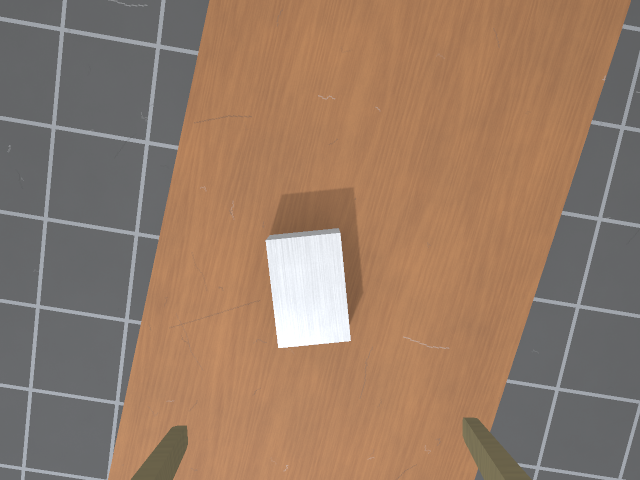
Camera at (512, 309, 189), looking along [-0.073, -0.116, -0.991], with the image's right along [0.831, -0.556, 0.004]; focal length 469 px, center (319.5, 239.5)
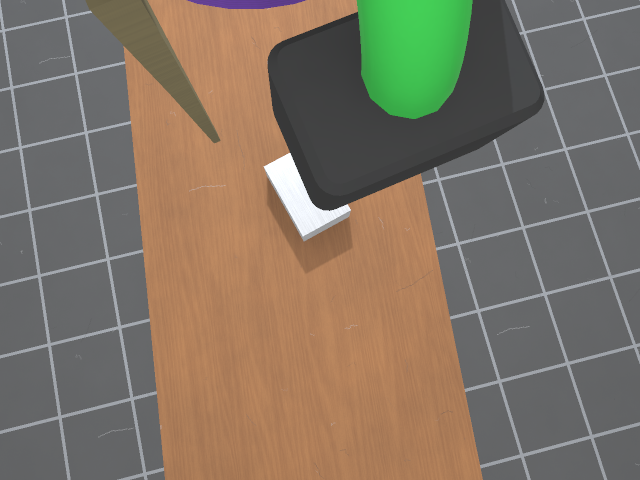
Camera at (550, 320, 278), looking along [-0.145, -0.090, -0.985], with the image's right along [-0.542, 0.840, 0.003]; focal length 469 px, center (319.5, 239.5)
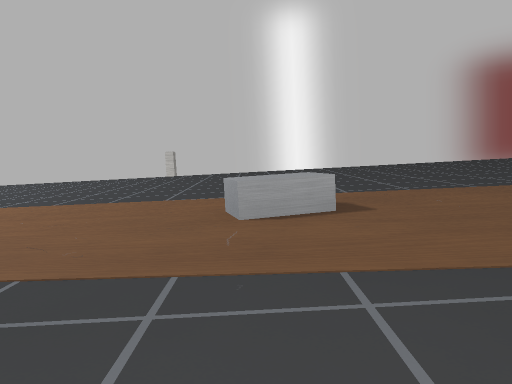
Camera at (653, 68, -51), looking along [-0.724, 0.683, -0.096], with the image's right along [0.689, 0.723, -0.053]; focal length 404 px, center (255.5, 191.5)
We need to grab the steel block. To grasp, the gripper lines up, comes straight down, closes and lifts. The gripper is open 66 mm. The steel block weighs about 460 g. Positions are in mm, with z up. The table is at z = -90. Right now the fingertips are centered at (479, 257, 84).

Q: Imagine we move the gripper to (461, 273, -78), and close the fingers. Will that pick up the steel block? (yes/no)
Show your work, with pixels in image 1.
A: Open fingertips: (223, 276) and (336, 273)
Their height above the table: 12 mm
Way in: a finger hits the steel block at (337, 273).
Answer: no
